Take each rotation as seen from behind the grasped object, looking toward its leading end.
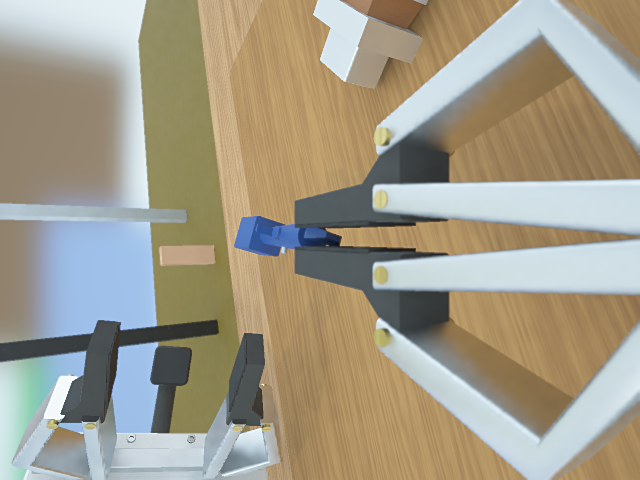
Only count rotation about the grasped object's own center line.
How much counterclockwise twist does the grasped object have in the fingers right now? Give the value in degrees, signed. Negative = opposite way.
-16
